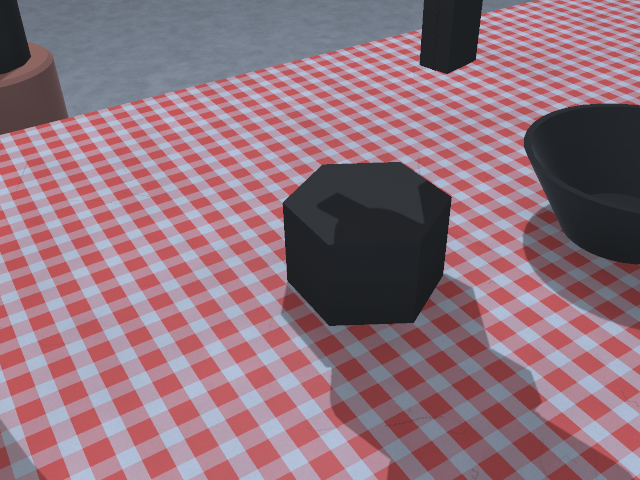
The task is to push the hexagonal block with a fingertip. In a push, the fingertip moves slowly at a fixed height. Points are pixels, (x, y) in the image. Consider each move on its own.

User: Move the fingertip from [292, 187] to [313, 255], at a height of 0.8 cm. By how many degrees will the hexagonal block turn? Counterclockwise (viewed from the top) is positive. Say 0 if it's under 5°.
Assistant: 15

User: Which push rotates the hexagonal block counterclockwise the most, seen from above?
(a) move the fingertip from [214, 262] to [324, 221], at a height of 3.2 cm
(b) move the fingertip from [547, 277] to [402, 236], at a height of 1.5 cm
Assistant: (b)

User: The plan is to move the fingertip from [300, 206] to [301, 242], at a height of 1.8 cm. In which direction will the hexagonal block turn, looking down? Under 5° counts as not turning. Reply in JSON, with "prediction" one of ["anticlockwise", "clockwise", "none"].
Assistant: {"prediction": "anticlockwise"}

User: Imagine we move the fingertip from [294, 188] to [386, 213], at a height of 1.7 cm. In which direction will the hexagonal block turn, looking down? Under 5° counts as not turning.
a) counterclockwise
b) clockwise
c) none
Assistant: b

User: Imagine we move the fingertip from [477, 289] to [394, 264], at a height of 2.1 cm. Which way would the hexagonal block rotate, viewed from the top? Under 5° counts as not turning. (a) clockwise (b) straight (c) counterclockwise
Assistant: a

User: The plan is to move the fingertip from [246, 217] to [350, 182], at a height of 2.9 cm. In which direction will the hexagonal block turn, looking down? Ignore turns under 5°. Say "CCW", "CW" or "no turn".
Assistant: CW

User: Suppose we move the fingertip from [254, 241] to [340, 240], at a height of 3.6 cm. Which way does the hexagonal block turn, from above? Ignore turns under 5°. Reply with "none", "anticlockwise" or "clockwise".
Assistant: anticlockwise

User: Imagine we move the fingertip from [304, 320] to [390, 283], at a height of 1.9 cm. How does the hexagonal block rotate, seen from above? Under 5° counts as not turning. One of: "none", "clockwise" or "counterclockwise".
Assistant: counterclockwise
